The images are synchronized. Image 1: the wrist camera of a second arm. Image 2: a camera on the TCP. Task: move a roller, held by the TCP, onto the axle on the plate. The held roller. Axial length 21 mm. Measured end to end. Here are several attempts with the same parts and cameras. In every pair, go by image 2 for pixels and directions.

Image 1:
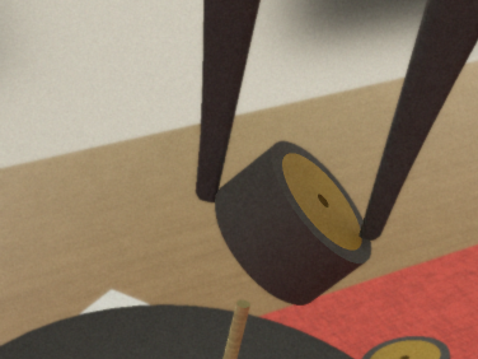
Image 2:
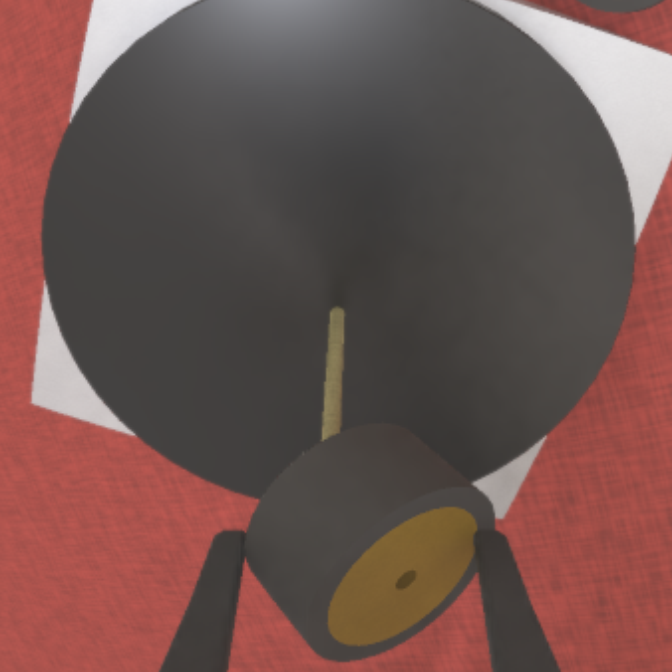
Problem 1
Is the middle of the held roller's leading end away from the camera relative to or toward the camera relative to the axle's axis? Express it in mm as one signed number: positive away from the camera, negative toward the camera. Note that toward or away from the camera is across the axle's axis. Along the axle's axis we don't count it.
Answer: -2.9
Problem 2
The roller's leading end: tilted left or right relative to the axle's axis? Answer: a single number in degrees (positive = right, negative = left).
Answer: -35
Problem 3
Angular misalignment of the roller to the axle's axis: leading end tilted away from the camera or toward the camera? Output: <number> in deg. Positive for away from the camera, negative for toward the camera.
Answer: -1
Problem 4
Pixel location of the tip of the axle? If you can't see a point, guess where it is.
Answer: (329, 459)
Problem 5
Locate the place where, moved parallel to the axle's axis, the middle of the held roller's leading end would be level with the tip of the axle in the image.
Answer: (340, 449)
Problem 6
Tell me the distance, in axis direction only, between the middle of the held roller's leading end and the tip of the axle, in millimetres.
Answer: 18.2 mm

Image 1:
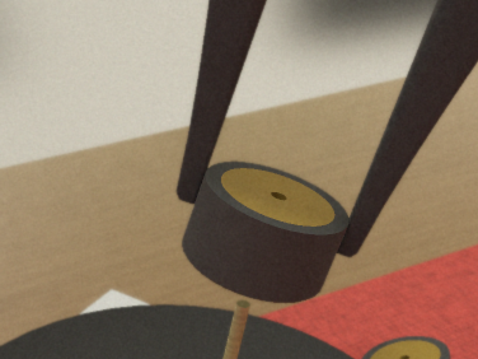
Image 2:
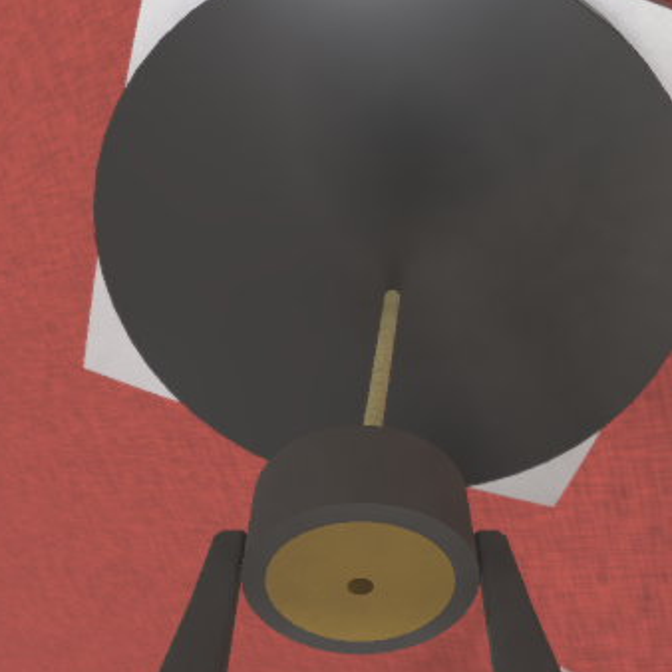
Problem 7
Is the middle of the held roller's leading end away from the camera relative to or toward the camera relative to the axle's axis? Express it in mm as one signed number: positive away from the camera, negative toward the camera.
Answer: 0.0
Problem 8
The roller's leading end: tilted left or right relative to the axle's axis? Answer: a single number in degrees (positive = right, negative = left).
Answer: -6
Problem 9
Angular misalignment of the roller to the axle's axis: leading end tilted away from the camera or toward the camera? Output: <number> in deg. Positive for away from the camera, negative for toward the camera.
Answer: 4
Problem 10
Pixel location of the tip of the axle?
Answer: (367, 457)
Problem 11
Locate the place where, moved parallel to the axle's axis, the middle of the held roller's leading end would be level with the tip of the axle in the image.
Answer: (367, 457)
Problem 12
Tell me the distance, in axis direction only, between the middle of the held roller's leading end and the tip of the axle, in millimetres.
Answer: 13.2 mm

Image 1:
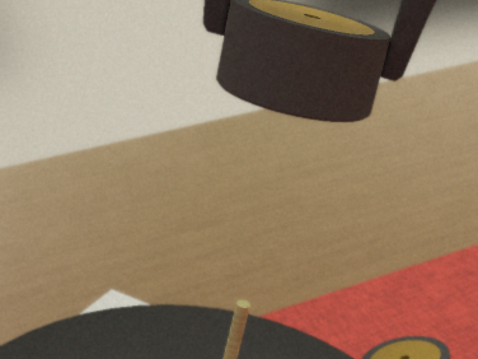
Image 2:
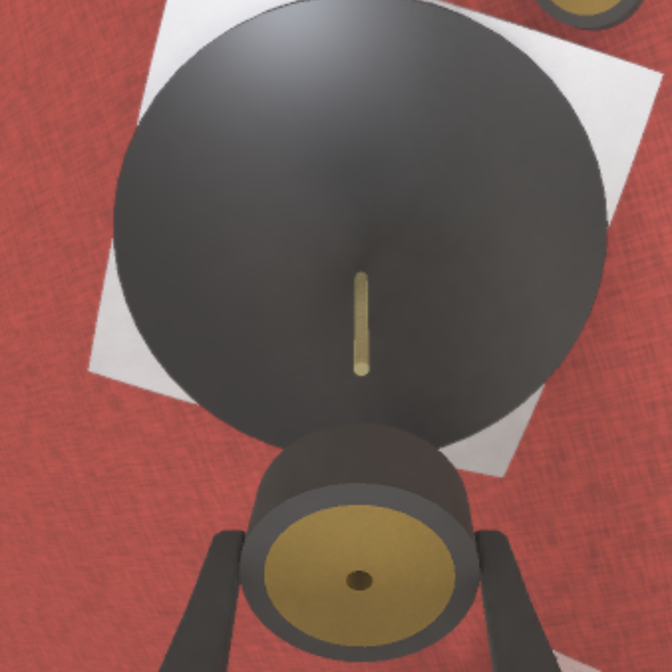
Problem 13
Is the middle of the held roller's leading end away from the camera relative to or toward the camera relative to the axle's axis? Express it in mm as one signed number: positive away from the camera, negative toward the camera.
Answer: -2.4
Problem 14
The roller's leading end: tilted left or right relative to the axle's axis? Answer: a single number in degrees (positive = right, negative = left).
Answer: 1
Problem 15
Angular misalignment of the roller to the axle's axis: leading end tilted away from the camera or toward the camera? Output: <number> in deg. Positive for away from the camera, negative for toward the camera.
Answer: 5
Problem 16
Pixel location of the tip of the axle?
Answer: (361, 369)
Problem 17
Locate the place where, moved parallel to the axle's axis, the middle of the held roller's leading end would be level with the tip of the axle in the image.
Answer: (361, 361)
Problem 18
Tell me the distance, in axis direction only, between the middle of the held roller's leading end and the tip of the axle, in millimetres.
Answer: 61.5 mm

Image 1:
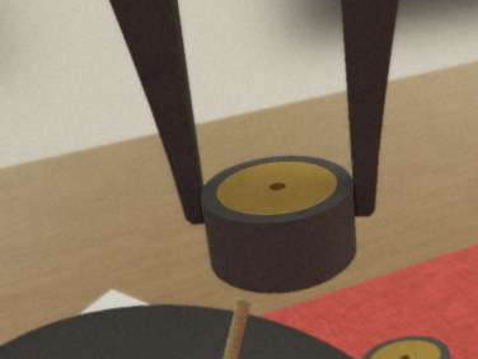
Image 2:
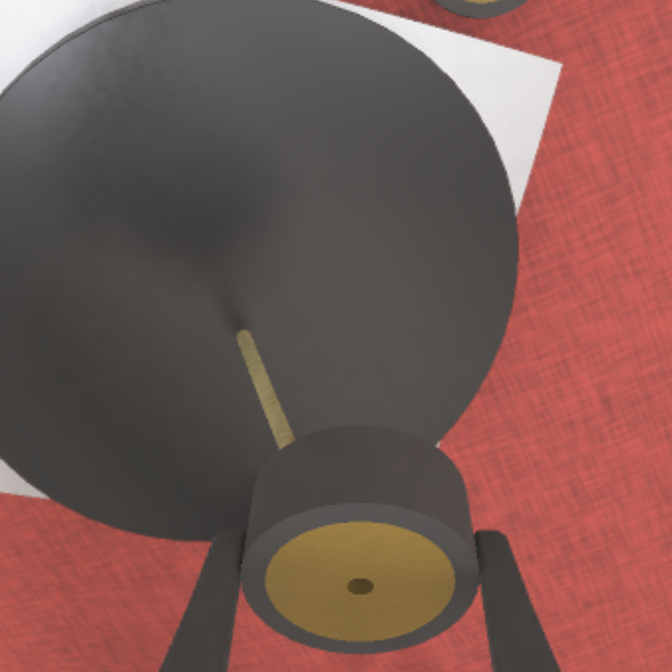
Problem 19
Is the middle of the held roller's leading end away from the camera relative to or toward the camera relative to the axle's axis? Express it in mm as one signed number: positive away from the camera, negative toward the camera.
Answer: -0.4
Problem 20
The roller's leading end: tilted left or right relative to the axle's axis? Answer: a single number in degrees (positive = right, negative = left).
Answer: 18
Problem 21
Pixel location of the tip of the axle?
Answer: (299, 473)
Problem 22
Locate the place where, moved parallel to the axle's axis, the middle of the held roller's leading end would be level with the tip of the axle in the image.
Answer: (335, 455)
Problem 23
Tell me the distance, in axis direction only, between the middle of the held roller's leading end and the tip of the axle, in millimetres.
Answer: 16.5 mm
